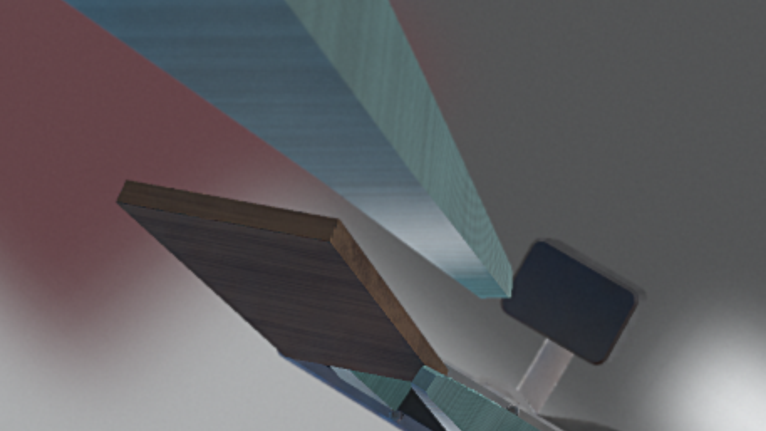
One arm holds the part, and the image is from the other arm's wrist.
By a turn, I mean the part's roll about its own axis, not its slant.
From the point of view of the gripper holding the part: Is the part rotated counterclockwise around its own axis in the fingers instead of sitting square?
No
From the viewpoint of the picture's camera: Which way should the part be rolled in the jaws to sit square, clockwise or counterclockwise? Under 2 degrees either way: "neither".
Clockwise
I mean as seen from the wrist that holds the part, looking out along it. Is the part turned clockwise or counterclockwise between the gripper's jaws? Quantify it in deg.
18 degrees clockwise
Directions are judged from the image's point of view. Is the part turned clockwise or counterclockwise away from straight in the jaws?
Counterclockwise
